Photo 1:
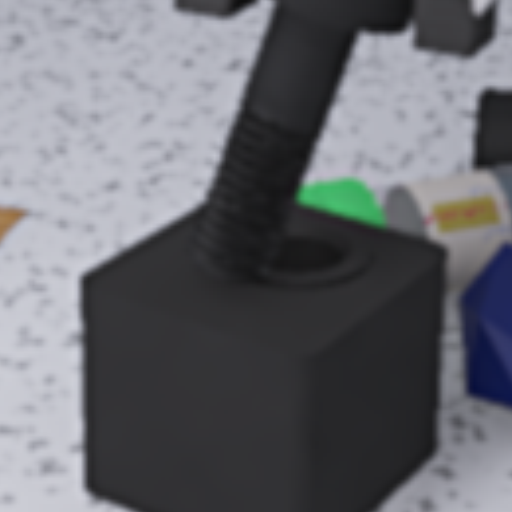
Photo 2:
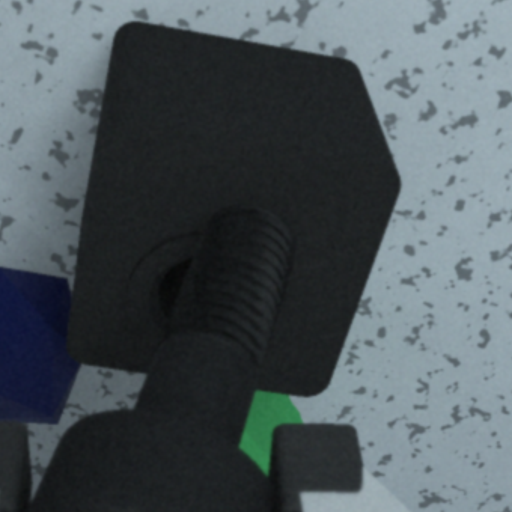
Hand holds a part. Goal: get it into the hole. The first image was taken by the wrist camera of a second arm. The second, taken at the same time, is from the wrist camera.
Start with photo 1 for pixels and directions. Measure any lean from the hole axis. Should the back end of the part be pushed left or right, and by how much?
Left, 18°
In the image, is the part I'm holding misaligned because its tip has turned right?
No
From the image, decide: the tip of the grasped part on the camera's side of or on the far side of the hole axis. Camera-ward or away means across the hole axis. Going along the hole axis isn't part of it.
Camera's side
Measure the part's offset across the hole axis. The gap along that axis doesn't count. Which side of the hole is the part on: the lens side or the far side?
the lens side
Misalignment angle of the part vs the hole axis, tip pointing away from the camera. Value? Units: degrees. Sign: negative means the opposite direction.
-1
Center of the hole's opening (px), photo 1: x=297, y=247
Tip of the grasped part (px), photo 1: x=228, y=261
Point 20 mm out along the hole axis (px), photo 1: x=299, y=146
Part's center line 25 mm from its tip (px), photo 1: x=274, y=136
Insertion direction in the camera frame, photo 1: [-0.04, 0.94, 0.34]
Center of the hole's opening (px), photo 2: x=205, y=301
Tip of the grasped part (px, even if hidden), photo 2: x=251, y=239
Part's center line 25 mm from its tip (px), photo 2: x=214, y=344
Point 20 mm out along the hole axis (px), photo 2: x=209, y=375
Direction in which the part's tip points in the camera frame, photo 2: [0.28, -0.63, 0.72]
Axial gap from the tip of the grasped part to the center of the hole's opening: 2 mm
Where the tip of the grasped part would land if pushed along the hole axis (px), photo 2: x=250, y=231
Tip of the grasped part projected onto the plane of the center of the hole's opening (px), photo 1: x=227, y=273
